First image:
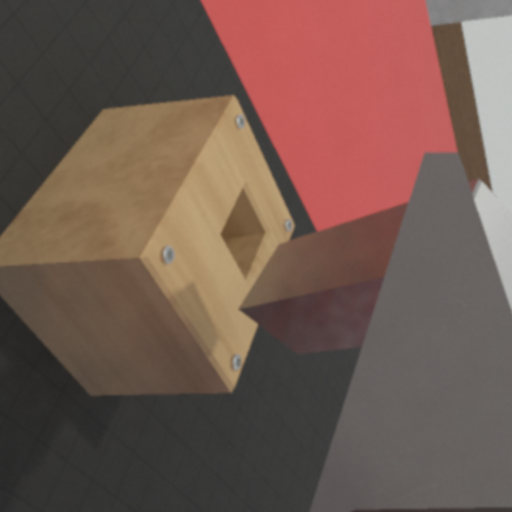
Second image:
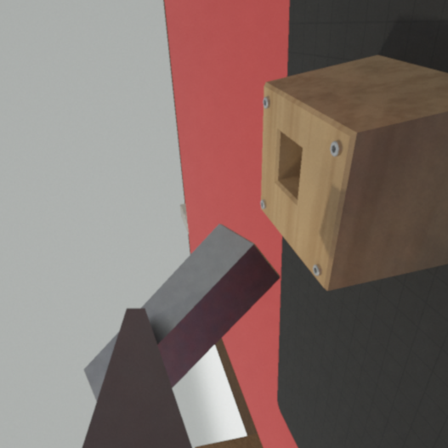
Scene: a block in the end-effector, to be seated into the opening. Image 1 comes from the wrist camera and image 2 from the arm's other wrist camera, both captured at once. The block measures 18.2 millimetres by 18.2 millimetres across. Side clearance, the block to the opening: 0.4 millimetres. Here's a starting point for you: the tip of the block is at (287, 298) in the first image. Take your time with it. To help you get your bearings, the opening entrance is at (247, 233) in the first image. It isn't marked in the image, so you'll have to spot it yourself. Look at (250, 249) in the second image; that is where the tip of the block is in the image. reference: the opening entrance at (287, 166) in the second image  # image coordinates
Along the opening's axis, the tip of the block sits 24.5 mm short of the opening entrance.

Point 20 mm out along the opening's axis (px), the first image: (313, 228)
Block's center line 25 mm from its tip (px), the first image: (349, 284)
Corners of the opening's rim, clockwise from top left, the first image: (245, 185), (268, 231), (248, 281), (222, 234)
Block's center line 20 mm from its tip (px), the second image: (206, 295)
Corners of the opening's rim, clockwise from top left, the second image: (278, 131), (301, 149), (296, 202), (275, 180)
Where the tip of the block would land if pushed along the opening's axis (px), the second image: (326, 231)
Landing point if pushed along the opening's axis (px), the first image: (192, 303)
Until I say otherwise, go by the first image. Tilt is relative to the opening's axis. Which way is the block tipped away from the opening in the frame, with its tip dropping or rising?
dropping
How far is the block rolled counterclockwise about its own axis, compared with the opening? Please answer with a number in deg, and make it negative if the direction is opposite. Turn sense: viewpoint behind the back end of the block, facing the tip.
1.4
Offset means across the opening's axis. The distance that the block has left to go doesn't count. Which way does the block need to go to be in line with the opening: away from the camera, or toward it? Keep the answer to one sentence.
It needs to go away from the camera.
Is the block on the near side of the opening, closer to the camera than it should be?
Yes
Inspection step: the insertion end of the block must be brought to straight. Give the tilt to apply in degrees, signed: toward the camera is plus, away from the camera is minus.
34.1°
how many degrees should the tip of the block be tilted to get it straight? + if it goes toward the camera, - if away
+34.1°
